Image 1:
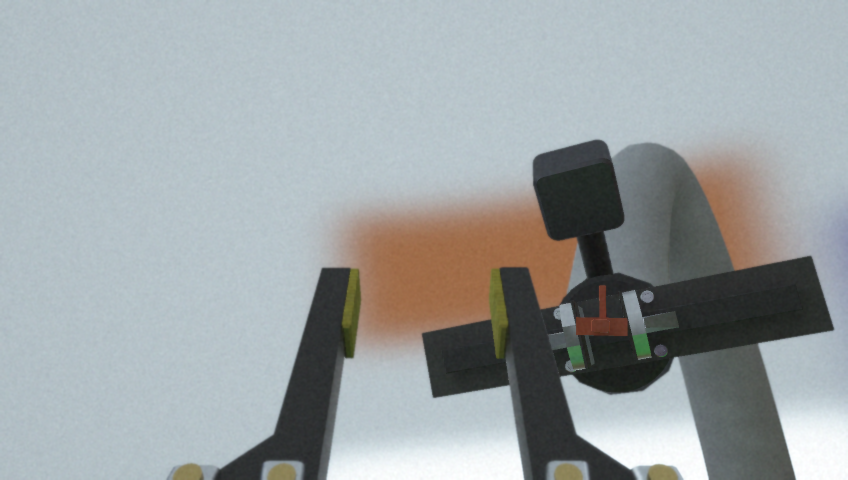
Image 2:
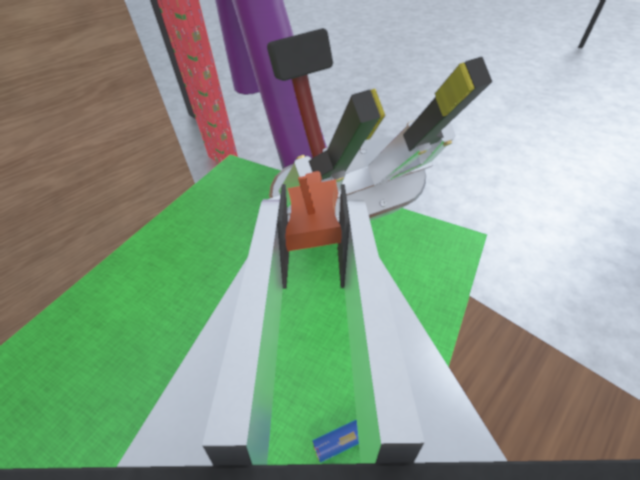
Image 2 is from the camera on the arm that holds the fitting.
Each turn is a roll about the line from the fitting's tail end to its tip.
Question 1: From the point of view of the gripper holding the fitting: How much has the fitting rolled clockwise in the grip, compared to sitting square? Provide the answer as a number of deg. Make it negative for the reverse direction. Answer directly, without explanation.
-12
